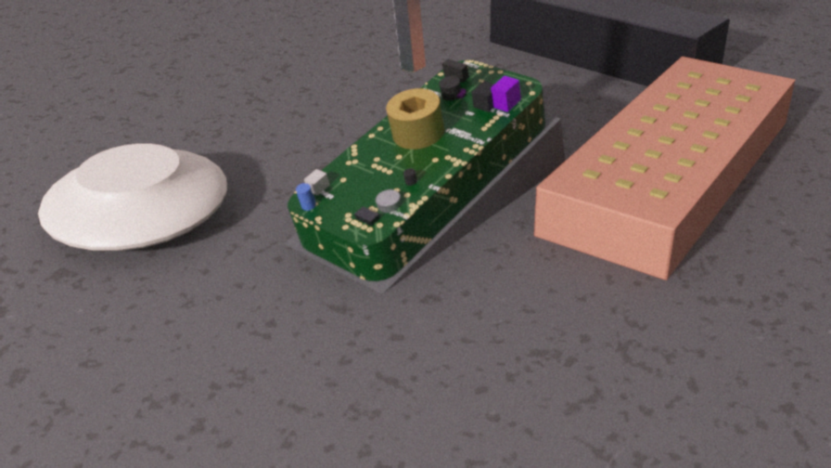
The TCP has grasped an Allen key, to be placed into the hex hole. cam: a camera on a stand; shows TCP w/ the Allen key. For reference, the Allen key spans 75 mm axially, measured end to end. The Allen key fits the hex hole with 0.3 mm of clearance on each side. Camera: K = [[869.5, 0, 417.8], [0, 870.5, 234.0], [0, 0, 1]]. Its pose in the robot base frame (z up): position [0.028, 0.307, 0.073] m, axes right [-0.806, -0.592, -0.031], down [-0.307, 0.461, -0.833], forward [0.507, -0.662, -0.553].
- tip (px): (412, 65)
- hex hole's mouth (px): (412, 104)
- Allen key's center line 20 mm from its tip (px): (407, 10)
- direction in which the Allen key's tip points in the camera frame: [0.08, 0.71, 0.70]
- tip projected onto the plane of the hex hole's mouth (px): (420, 104)
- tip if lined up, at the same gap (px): (404, 65)

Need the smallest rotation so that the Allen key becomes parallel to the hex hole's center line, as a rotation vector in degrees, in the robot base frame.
[-2, 5, -1]

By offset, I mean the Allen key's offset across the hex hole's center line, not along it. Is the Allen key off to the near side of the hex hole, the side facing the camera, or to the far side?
near

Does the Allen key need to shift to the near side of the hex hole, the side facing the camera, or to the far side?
far

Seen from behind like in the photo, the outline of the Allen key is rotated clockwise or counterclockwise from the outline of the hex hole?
counterclockwise

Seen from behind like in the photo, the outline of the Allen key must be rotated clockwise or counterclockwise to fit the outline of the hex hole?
clockwise

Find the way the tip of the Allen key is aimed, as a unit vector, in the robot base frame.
[0.07, -0.19, -0.98]

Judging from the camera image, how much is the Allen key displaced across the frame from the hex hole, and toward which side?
2.6 mm toward the right

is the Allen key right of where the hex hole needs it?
yes

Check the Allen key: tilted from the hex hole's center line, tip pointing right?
no

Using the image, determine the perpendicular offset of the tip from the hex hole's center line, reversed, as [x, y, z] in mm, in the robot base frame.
[2.8, 0.8, -0.2]

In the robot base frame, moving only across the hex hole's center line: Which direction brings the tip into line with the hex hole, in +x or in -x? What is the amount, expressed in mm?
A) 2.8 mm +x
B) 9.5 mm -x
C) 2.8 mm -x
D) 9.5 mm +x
A
